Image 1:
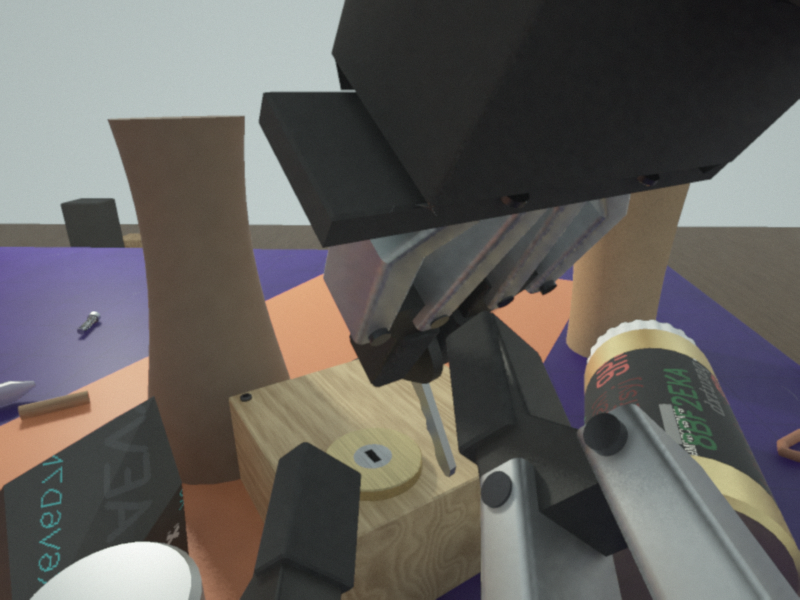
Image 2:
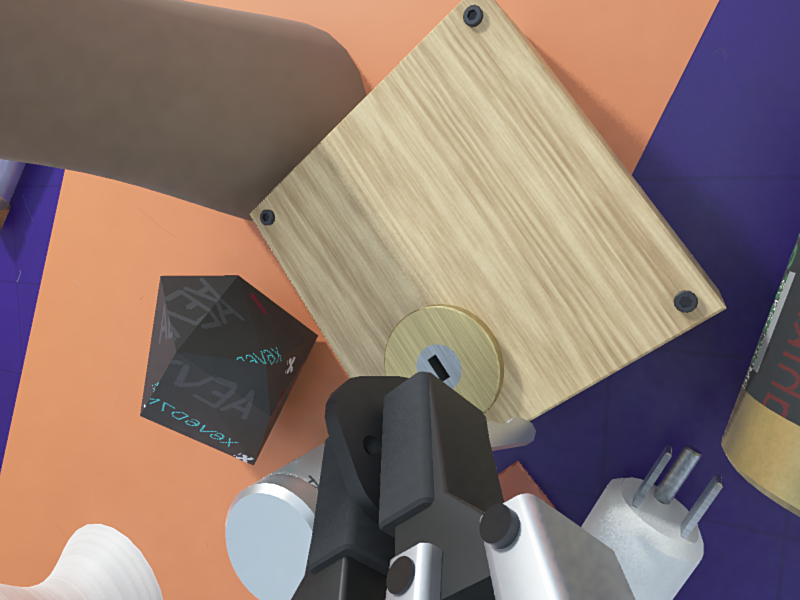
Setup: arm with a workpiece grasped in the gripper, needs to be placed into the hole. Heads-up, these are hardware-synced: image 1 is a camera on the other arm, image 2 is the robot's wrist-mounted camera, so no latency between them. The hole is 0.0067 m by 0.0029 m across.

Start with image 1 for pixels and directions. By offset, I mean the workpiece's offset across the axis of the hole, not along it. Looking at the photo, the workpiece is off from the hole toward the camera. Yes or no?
Yes
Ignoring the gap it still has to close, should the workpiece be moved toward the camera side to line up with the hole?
No
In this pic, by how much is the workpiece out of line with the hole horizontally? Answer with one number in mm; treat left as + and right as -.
-23 mm
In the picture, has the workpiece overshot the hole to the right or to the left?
It has overshot to the right.
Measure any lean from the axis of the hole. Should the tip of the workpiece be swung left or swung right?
It should be swung left.
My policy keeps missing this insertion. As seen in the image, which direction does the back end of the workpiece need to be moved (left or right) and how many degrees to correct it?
Right, 17 degrees
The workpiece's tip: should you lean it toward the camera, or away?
away
